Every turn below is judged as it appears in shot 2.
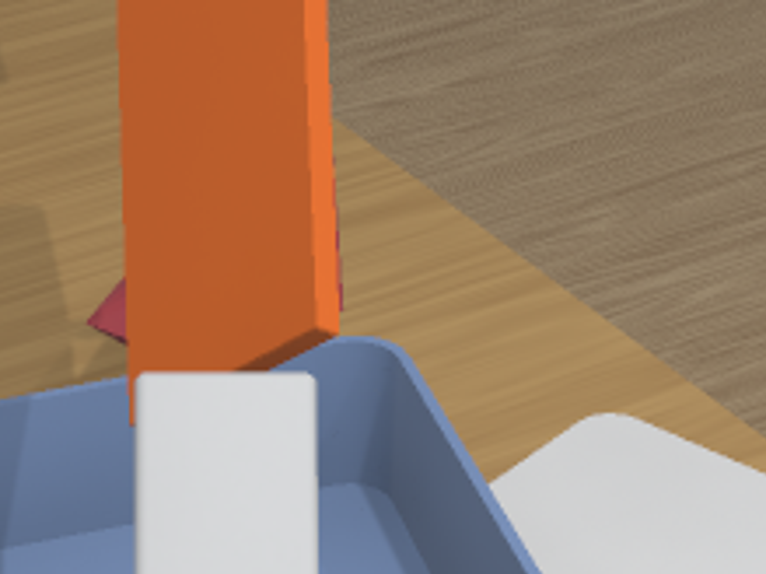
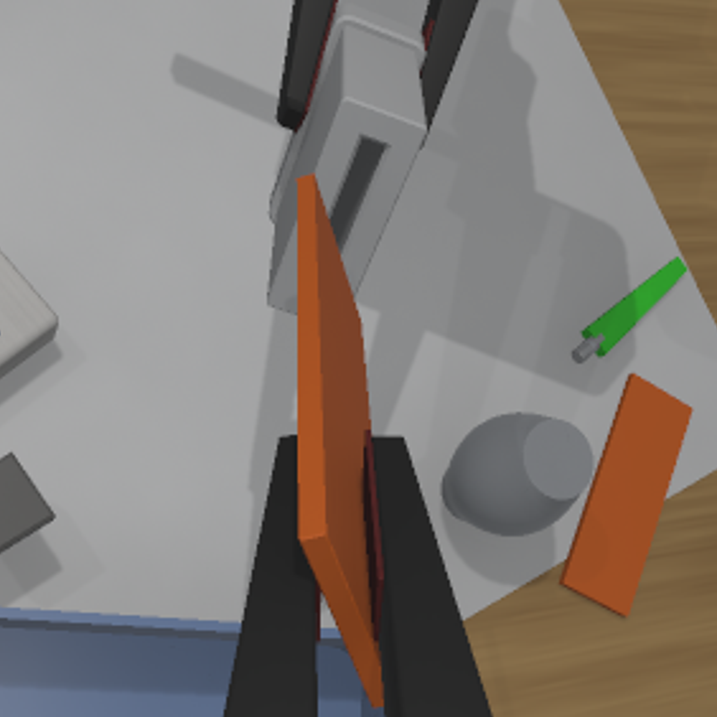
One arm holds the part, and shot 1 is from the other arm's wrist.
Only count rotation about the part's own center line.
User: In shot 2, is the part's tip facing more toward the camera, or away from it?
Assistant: away

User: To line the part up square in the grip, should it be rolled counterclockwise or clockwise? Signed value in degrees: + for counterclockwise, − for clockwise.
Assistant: -18

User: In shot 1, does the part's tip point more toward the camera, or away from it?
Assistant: toward
